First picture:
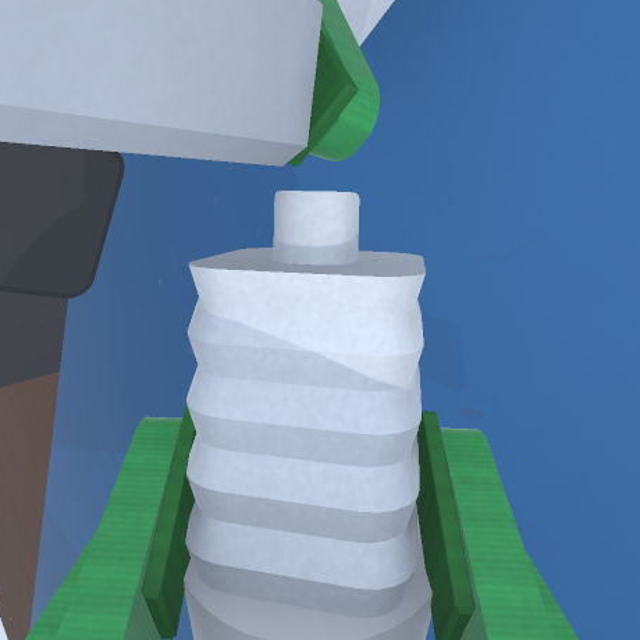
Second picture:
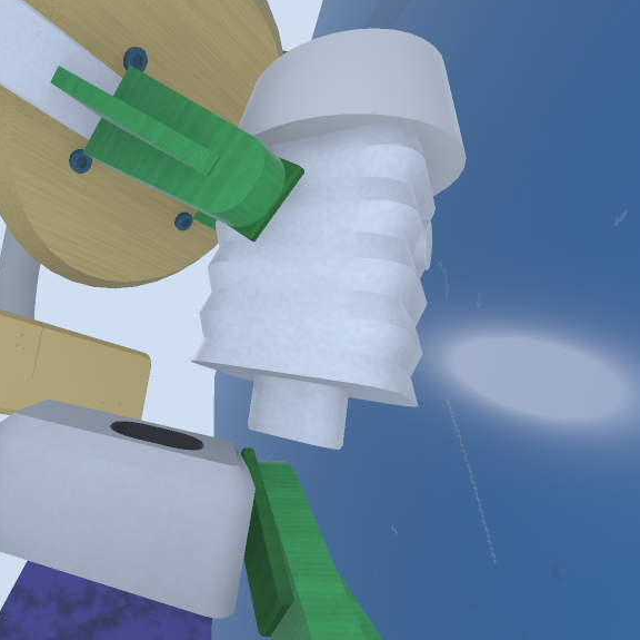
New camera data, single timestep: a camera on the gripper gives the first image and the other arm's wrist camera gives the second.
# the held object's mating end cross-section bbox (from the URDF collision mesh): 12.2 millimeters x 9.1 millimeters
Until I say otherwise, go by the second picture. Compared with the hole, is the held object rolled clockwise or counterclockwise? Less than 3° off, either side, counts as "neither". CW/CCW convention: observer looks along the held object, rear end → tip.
clockwise

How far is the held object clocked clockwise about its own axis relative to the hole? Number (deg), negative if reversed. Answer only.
30

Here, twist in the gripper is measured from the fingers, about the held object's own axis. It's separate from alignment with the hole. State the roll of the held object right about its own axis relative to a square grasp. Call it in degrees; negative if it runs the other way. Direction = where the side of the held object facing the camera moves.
10

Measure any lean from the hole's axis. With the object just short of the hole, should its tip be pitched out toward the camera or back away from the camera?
Back away from the camera

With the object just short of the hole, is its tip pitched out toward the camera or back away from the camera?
Out toward the camera

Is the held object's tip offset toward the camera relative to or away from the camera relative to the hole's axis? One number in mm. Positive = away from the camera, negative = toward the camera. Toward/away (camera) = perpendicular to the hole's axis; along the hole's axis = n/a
6.4

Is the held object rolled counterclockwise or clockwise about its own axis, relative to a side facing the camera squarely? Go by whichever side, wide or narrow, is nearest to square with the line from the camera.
clockwise
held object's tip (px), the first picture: (318, 192)
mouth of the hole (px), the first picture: (160, 153)
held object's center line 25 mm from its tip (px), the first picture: (313, 405)
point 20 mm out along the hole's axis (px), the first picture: (144, 352)
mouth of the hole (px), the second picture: (156, 434)
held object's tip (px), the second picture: (292, 438)
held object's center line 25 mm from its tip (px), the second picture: (315, 268)
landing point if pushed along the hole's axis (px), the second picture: (289, 457)
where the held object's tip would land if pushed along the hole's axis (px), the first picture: (321, 169)
